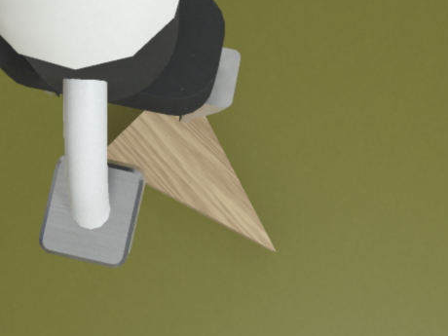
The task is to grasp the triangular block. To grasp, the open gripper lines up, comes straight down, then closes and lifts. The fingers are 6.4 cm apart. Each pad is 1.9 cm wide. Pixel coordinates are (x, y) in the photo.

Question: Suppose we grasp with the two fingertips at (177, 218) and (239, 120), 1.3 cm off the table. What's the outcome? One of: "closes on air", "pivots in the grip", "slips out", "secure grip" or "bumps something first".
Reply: secure grip
